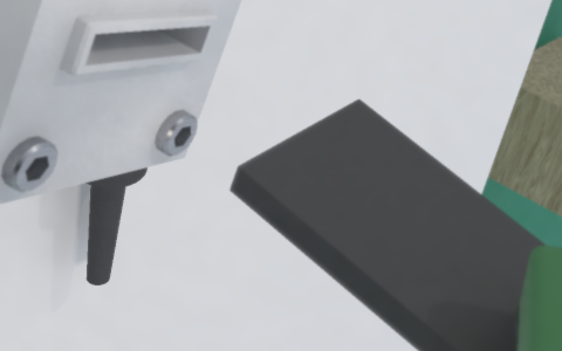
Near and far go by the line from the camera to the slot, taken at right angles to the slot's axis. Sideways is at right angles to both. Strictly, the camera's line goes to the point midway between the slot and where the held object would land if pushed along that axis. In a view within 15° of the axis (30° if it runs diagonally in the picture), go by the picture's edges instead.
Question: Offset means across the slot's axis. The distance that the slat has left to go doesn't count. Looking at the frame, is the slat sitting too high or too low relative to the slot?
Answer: Too low
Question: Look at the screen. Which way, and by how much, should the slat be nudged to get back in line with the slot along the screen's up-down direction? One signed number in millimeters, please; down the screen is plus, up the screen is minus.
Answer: -1.6 mm
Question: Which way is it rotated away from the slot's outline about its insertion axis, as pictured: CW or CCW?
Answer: CCW
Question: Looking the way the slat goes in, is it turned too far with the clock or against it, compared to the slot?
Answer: Against it
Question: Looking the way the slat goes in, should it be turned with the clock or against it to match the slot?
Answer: With it
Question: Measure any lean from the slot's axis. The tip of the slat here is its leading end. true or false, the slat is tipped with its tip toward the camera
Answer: true
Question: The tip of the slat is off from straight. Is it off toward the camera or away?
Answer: toward
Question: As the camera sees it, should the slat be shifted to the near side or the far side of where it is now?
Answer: the far side
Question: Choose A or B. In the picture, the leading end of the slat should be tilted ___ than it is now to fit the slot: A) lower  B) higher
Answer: A
